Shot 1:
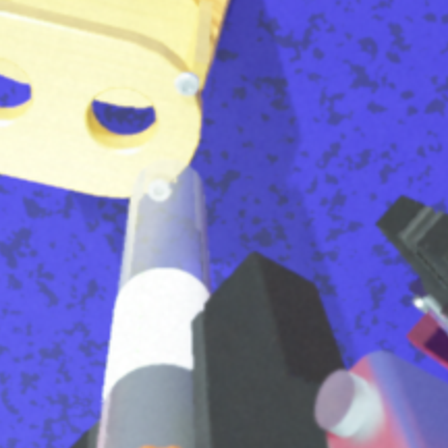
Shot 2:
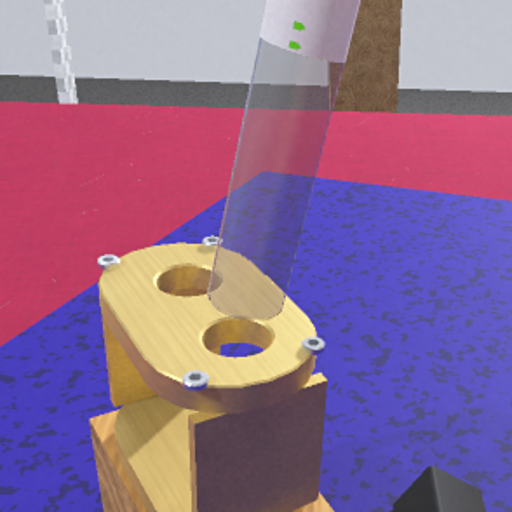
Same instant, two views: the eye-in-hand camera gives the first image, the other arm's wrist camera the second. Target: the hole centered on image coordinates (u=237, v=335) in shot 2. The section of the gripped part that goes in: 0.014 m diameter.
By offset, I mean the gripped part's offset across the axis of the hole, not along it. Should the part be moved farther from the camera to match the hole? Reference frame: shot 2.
Yes

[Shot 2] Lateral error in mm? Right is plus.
1 mm

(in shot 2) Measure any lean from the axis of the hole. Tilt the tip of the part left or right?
Right

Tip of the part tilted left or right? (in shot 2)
Left

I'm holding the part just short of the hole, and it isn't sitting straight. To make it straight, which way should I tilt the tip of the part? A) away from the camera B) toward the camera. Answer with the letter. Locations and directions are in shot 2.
A

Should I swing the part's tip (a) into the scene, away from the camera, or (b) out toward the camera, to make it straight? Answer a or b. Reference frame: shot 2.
a
